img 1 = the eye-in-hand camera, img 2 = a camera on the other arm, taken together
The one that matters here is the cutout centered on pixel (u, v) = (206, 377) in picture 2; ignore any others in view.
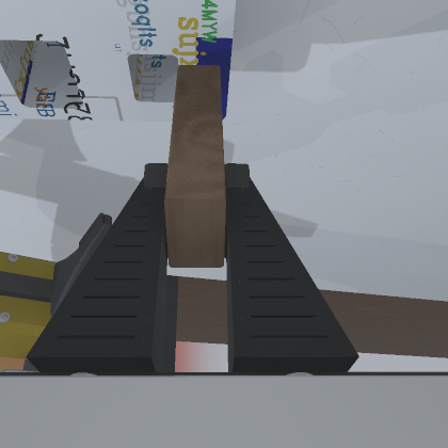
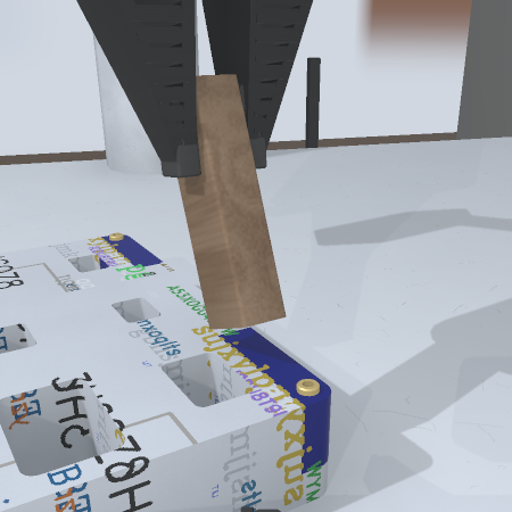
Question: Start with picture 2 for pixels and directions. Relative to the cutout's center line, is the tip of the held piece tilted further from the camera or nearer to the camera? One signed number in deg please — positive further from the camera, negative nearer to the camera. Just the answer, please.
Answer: -21
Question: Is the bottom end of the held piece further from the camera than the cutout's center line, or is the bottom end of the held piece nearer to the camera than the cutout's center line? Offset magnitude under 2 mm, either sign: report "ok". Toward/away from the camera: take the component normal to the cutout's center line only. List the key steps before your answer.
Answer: Picture 2: tip at (246, 323), cutout at (206, 377)
Picture 1: tip at (199, 96), cutout at (155, 79)
Let g be the gap along the axis, d the offset away from picture 2's camera, and s the offset to the right in picture 2
s ≈ 10.8 mm
In picture 2 it looks 13.5 mm out along the axis: 0.86 g + 0.5 d - 0.02 s = 13.5
In picture 1 it looks 3.7 mm out along the axis: 0.78 g - 0.59 d + 0.22 s = 3.7
Solving: g = 9.8 mm, d = 10.7 mm
Answer: further
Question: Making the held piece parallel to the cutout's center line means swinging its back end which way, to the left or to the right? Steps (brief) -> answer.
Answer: Tip at (246, 323)
50 mm back along its center line: (206, 132)
If it were straight, that would be at (243, 126)
The difference has a component of 36.5 px to the left
At about 4.14 px/mm, that's 36.5 / 4.14 = 8.8 mm
Its back end leans asin(8.8 / 50) = 10° that way, so its tip points to the right
Answer: right
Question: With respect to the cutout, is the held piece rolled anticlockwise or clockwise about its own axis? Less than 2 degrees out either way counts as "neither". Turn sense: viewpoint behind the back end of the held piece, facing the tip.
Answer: neither
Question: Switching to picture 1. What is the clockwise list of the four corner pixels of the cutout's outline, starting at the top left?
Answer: (126, 53), (177, 54), (180, 102), (135, 101)
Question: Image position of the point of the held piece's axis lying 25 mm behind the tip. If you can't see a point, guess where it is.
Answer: (198, 142)
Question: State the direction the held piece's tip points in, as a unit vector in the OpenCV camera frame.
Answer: [0.00, -0.64, 0.76]
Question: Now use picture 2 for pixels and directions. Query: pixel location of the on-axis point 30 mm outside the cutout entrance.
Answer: (200, 265)
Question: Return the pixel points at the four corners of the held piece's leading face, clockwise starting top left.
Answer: (208, 329), (249, 319), (287, 316), (244, 327)
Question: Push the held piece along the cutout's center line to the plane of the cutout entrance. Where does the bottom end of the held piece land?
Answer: (247, 356)
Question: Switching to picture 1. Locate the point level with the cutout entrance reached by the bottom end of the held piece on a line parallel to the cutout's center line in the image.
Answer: (199, 71)
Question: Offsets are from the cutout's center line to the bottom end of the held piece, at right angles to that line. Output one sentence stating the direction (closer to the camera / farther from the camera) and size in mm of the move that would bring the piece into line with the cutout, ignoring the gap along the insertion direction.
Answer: Move it 5.5 mm farther from the camera.
